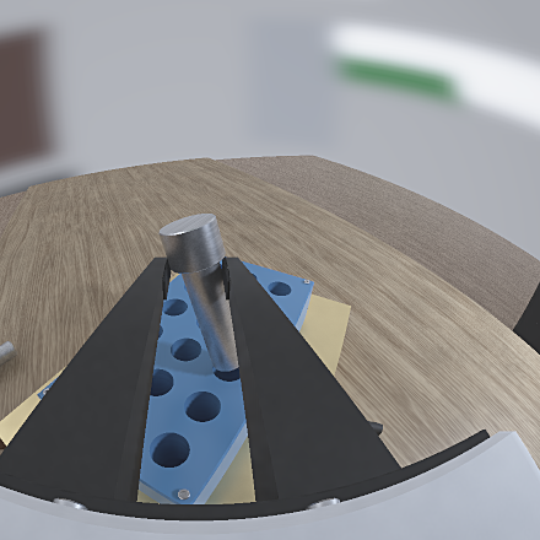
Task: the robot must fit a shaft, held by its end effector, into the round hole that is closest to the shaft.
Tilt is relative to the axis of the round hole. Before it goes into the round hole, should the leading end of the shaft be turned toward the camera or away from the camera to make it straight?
away
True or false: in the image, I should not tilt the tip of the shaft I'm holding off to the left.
False
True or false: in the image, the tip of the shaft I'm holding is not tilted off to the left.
True
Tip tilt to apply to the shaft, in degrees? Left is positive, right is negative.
+16°
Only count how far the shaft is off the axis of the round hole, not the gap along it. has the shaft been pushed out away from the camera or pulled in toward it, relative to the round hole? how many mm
pushed out away from the camera, 1.6 mm
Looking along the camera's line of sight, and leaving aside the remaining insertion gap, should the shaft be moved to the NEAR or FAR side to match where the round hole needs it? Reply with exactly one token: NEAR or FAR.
NEAR
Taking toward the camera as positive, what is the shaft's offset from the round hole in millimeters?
-1.6 mm
